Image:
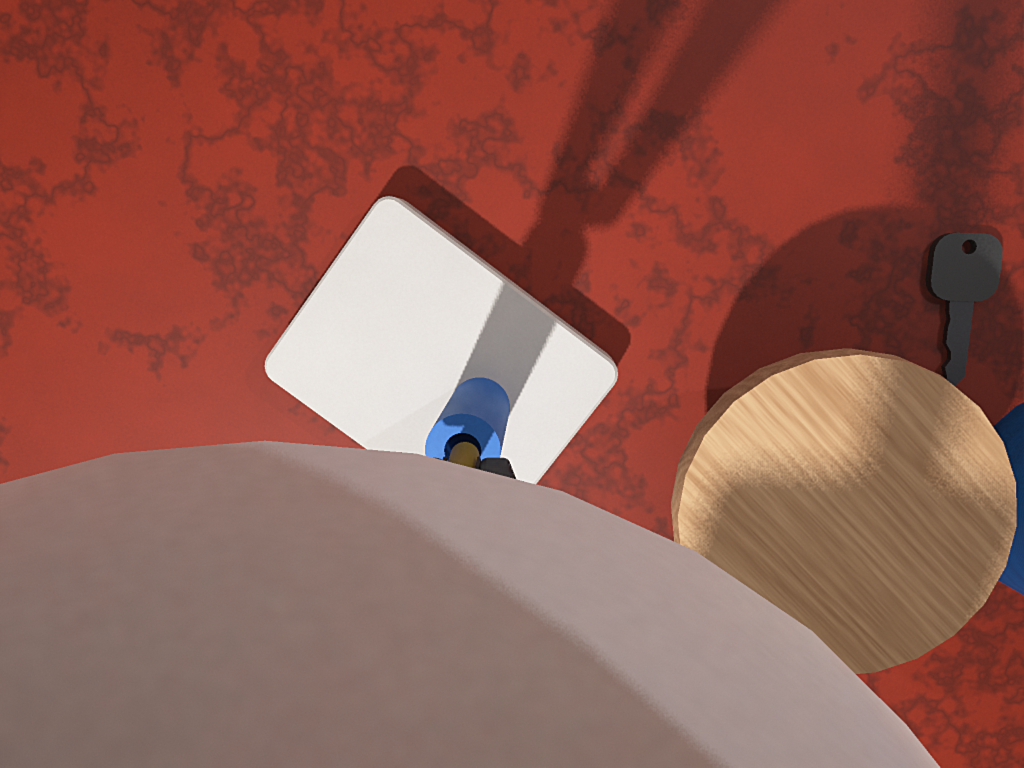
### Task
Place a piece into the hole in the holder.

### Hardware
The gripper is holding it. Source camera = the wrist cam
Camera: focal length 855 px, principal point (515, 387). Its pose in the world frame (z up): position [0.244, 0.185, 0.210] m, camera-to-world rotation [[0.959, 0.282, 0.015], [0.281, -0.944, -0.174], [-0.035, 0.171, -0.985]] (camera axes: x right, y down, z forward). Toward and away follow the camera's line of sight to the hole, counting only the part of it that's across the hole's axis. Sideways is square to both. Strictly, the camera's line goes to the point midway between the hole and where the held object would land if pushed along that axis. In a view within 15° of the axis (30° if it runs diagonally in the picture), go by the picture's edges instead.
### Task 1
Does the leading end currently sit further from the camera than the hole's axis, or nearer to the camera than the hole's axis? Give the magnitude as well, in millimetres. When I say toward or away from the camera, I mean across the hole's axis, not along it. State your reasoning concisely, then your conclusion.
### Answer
Leading end at (464, 456), hole at (462, 450)
Gap along the axis ≈ 1.5 mm
Pushed straight in, it lands at (465, 454)
Its miss has a component of 2.3 px further from the camera
Scale that way ≈ 4.45 px/mm
Offset = 2.3 / 4.45 = 0.5 mm
Answer: 0.5 mm further
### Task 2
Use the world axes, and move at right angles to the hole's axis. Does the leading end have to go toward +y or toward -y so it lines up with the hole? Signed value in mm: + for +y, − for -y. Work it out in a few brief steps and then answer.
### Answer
Move to the right ≈ -0.8 mm, along [1.00, -0.08, 0.00]
Move further from the camera ≈ -0.5 mm, along [-0.08, -1.00, 0.00]
y: -0.8 × -0.08 + -0.5 × -1.0 = 0.6 mm
Answer: +0.6
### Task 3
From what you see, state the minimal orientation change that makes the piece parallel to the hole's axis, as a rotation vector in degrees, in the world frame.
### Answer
[0, -2, 0]
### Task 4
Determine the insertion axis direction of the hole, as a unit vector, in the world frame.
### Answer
[0.00, 0.00, -1.00]
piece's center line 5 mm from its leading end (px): (463, 462)
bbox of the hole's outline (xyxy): [444, 432, 481, 469]
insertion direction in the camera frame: [0.03, -0.17, 0.98]
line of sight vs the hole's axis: 15 degrees
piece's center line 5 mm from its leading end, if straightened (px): (462, 462)
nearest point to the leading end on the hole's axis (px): (462, 452)
